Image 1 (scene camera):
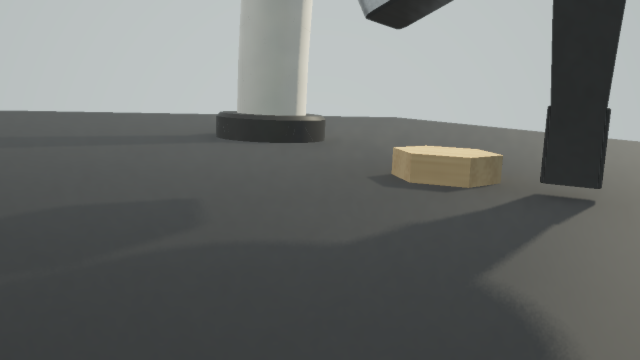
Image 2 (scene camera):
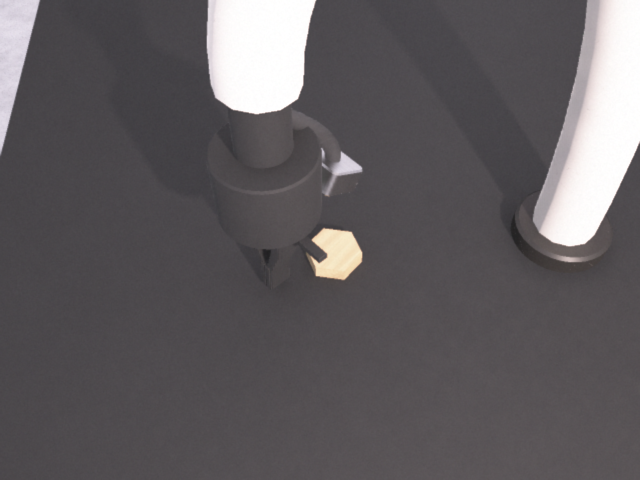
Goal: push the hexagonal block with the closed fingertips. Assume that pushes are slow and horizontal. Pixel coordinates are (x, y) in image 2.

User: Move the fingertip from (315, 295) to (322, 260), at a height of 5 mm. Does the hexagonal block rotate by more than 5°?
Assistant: Yes
